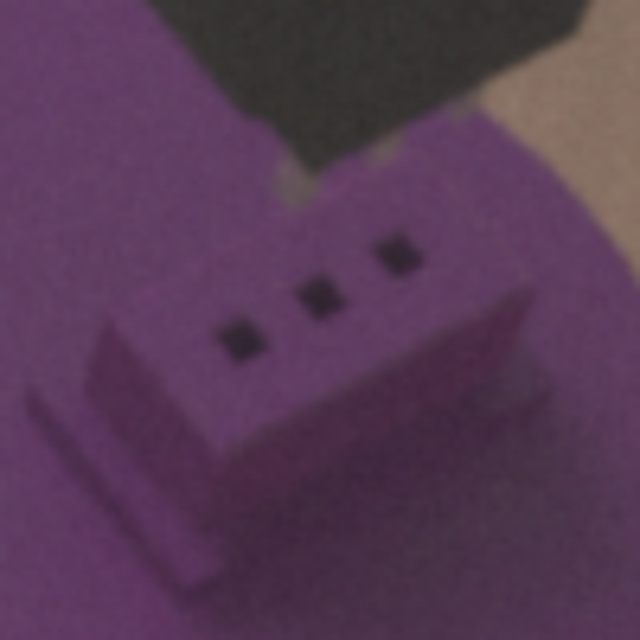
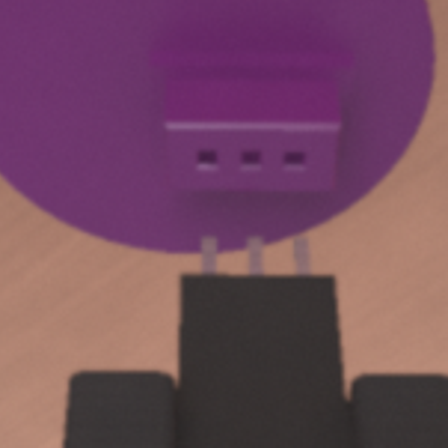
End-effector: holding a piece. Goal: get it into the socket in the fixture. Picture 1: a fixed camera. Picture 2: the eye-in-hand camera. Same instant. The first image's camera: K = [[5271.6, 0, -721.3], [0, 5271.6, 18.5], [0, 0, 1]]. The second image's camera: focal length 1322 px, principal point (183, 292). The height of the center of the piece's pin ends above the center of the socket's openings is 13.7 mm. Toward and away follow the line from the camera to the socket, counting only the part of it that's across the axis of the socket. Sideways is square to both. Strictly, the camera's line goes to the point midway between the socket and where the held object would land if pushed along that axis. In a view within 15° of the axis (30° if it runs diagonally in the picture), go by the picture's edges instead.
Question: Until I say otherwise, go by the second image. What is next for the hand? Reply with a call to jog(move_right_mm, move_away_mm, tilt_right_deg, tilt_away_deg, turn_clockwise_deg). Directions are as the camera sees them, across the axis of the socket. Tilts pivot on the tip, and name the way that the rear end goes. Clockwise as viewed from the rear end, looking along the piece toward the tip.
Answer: jog(-0.1, 0.0, 0, 0, 0)
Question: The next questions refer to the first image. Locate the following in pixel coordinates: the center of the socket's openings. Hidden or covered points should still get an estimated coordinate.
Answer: (323, 296)
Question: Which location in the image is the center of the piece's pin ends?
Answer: (375, 149)
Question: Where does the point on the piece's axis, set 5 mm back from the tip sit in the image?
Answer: (395, 93)
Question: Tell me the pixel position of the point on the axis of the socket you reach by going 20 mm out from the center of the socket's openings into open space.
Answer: (398, 80)
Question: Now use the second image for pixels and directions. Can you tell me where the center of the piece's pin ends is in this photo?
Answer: (254, 242)
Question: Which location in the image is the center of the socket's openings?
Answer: (251, 160)
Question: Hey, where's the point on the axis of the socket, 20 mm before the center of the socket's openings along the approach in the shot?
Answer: (255, 283)
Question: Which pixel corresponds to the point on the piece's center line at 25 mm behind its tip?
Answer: (260, 422)
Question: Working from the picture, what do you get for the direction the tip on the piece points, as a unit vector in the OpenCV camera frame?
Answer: [0.01, -0.72, 0.69]
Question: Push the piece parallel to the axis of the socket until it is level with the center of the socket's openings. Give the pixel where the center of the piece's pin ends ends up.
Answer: (252, 160)
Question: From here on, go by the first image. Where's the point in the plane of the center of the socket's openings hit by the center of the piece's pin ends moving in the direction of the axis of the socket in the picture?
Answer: (325, 295)
